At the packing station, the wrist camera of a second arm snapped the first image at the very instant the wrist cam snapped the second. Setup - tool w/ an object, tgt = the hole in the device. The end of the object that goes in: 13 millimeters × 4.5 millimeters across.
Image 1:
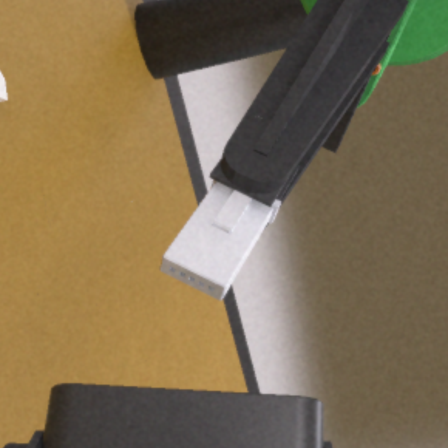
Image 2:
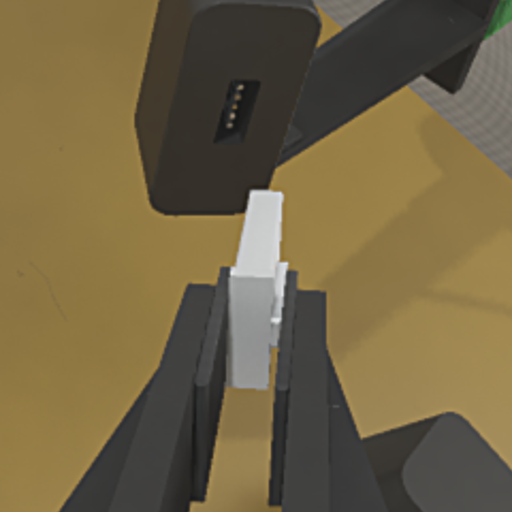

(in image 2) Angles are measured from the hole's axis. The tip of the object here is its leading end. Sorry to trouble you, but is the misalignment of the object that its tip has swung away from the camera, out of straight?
Yes
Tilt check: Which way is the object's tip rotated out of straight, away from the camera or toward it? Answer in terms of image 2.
The tip is rotated 28° away from the camera.
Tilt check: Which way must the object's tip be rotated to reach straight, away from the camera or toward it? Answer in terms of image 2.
The tip must be rotated 28° toward the camera.
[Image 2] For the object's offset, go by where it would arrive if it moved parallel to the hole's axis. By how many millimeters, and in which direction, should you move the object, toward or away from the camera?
2.3 mm toward the camera
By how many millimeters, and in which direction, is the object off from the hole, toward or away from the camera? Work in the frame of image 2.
2.3 mm away from the camera
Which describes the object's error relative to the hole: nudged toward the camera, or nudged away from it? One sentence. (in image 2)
It's nudged away from the camera.
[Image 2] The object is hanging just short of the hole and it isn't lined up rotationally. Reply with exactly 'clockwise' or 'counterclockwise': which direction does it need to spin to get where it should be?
clockwise
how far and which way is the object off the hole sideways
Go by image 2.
1.2 mm left
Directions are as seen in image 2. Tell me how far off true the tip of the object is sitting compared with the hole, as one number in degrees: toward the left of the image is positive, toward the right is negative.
-11°
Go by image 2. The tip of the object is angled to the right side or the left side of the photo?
It is angled to the right side.
